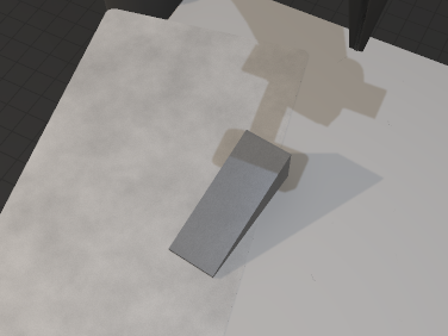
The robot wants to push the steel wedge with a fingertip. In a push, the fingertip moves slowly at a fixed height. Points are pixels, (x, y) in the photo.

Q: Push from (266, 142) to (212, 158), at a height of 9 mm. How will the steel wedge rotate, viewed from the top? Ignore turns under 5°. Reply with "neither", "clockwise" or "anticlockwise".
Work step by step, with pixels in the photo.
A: In the photo, it goes mostly left.
The center of mass is at (241, 191).
The push's line passes above the center of mass.
Pushing left, above the center of mass, turns it counterclockwise.
Answer: anticlockwise
